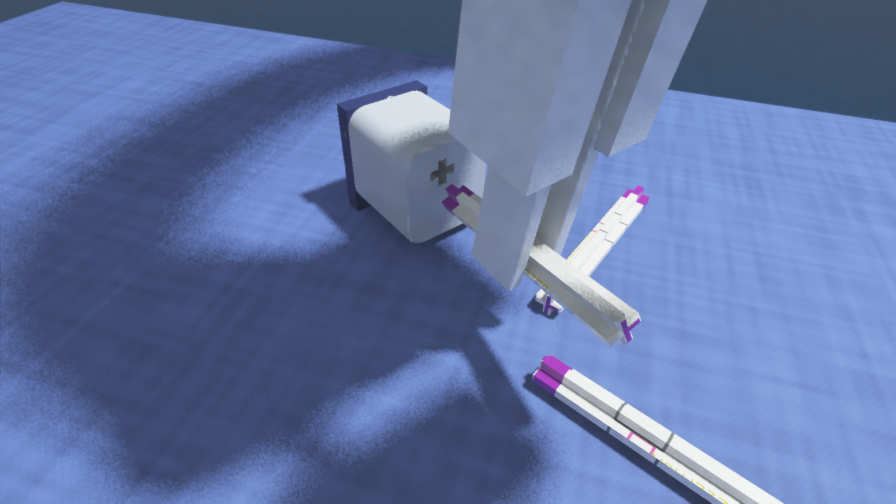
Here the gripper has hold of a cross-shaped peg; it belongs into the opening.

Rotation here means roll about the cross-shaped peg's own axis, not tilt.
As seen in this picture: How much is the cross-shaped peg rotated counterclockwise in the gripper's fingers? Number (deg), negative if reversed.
22
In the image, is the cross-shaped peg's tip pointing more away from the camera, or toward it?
Away
